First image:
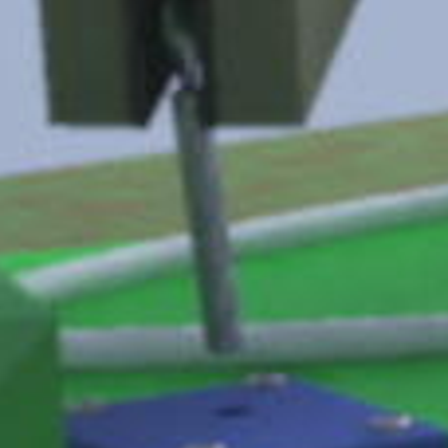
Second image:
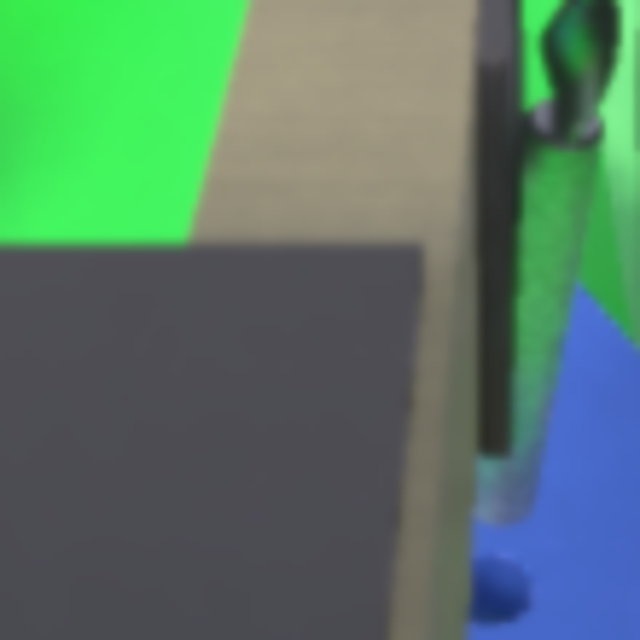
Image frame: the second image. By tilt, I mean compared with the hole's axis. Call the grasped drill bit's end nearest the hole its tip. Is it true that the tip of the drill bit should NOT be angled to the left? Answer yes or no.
yes

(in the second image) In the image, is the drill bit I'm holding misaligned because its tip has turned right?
No
